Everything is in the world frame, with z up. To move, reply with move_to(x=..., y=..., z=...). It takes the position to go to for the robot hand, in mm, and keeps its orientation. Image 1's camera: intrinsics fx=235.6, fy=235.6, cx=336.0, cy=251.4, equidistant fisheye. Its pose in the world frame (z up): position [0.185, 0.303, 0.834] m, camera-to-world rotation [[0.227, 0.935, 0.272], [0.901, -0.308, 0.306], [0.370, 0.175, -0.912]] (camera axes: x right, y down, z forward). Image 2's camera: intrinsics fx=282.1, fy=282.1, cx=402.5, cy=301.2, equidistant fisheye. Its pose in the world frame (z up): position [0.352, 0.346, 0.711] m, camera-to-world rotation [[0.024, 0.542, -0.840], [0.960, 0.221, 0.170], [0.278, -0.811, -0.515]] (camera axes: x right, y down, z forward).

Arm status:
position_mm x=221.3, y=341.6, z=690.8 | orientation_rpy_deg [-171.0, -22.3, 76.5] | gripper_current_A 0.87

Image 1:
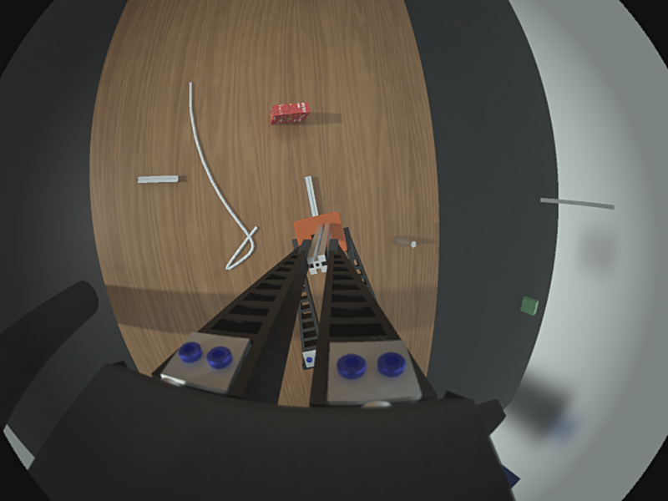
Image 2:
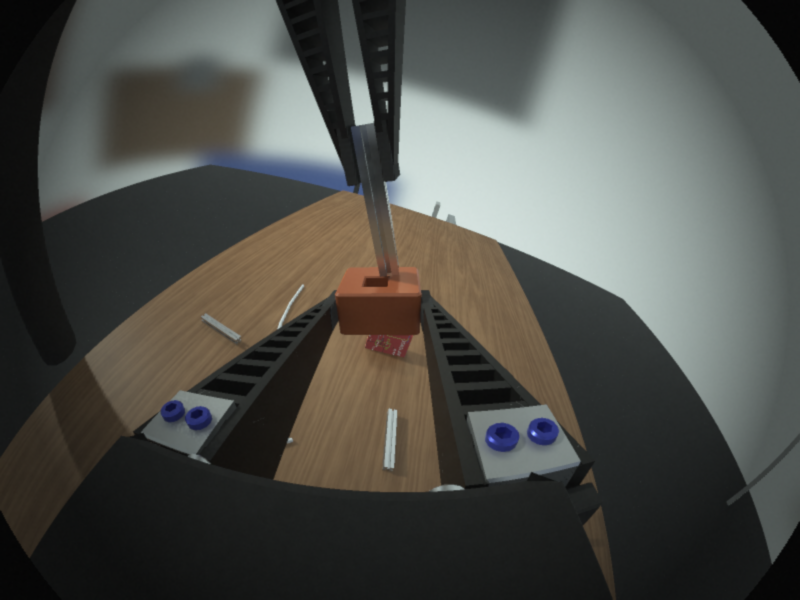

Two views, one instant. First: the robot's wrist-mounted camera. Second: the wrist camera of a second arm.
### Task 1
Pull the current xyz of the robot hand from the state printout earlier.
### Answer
x=221.3, y=341.6, z=690.8
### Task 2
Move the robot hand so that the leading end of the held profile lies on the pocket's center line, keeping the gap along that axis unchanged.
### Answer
move_to(x=229.6, y=335.0, z=689.6)
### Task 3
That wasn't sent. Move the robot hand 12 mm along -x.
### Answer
move_to(x=209.3, y=341.6, z=690.8)
